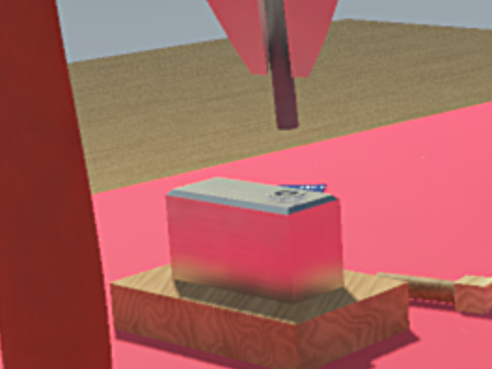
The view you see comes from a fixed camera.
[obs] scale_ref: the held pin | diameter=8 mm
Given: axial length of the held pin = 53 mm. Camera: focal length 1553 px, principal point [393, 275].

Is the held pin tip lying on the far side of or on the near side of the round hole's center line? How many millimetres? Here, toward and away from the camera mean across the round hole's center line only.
Unclear from this view: somewhere between 2.0 mm to the far side and 15.0 mm to the far side. I'd look again from closer, or from another side.

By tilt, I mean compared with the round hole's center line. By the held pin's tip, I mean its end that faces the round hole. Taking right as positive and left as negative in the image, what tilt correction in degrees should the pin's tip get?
-2°

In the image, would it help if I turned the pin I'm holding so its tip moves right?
No

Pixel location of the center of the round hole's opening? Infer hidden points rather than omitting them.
[286, 192]

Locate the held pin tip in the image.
[288, 128]

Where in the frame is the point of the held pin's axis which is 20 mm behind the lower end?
[282, 72]

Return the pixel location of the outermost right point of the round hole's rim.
[298, 192]

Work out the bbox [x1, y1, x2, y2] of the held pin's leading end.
[278, 126, 297, 130]

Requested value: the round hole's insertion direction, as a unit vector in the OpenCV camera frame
[0.04, 0.96, 0.28]

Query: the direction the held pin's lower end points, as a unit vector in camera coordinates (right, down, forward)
[0.08, 0.94, 0.32]

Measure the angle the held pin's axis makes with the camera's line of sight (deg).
77

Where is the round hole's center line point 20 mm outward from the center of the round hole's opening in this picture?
[283, 137]

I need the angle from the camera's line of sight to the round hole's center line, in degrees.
77

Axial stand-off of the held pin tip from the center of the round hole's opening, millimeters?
22.2 mm

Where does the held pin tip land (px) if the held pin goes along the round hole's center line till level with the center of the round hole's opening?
[291, 189]

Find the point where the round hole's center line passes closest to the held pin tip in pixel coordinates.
[283, 131]
